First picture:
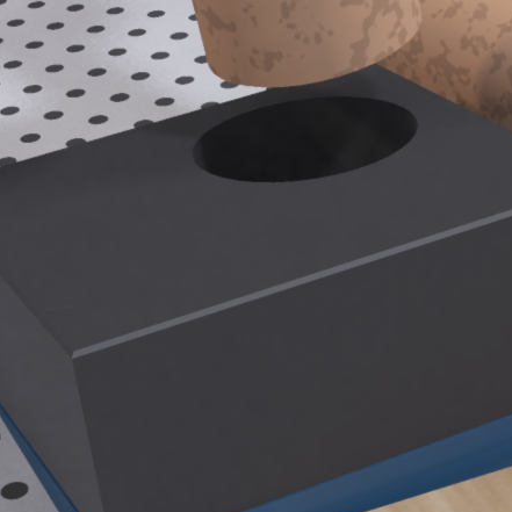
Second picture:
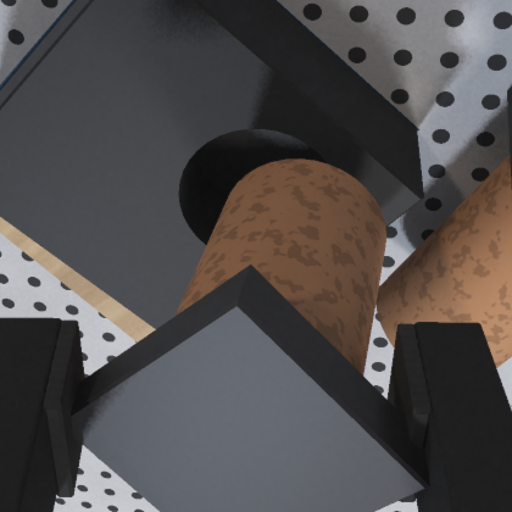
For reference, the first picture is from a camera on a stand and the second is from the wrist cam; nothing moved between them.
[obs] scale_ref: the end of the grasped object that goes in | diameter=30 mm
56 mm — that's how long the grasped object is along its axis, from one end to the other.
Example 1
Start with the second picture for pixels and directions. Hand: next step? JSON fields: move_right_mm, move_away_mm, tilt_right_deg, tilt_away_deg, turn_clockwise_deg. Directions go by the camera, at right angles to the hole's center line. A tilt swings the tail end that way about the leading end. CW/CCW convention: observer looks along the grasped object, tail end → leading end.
{"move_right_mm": -8.9, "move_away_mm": 1.4, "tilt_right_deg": 7, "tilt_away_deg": 2, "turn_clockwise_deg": 0}
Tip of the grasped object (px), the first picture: (313,36)
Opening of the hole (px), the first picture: (304,137)
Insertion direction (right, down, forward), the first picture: [0.15, 0.88, 0.44]
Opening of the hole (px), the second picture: (258,199)
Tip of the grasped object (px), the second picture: (303,232)
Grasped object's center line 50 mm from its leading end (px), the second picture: (245,422)
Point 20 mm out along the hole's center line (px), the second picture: (249,261)
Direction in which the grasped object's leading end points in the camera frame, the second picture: [0.23, -0.53, 0.82]
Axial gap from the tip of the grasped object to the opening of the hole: 11 mm
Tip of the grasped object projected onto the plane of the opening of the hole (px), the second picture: (305,198)
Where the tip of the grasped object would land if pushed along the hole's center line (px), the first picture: (323,112)

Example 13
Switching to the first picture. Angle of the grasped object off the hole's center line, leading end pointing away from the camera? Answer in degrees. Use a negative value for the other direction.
5

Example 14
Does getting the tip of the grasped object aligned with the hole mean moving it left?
Yes

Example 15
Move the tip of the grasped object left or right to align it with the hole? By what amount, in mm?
Left, 3 mm
